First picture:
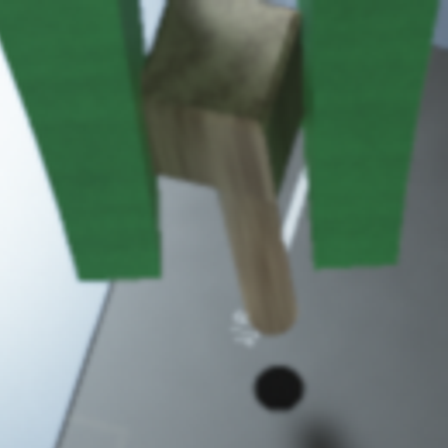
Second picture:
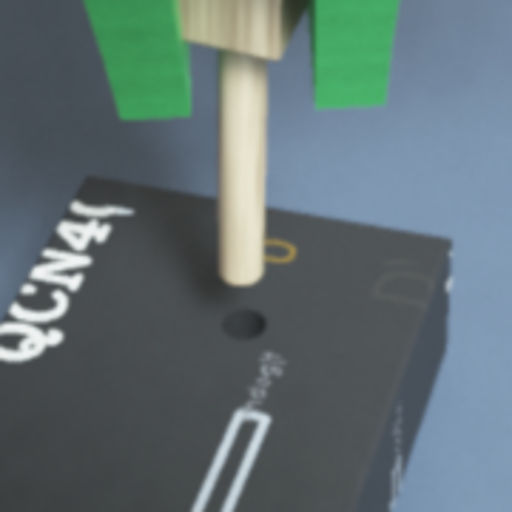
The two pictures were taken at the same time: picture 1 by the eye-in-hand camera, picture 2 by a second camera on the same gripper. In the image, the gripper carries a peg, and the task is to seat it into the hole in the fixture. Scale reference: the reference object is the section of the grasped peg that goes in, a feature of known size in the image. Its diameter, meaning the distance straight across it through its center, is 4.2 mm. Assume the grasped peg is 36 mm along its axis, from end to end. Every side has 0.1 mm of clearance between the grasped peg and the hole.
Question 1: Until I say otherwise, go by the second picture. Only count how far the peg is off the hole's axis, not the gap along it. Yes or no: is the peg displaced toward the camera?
Yes
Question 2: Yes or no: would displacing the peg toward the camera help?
No
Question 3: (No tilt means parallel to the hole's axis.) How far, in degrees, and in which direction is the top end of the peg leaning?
4° to the right
